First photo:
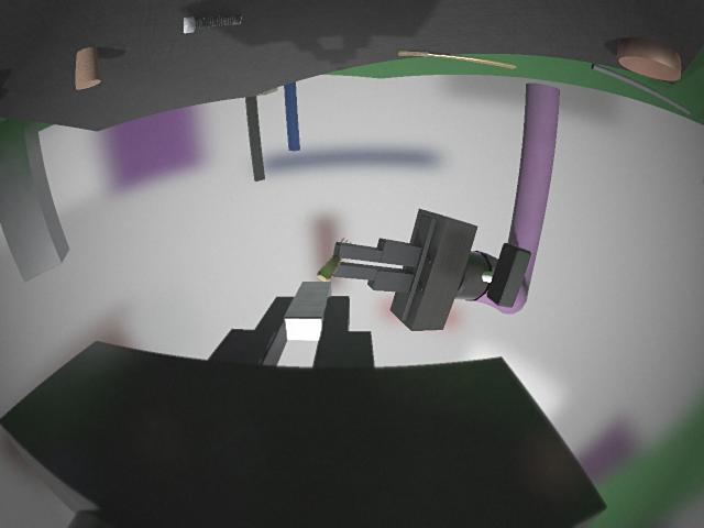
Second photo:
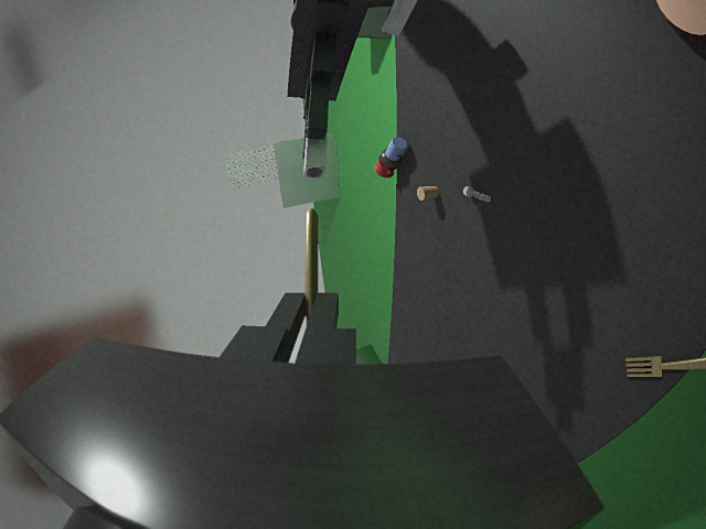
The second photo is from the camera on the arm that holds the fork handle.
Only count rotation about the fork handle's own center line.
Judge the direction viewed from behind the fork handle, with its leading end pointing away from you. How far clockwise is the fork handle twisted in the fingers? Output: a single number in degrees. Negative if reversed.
-19
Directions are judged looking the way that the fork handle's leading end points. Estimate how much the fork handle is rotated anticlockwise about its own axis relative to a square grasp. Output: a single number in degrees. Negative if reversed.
19
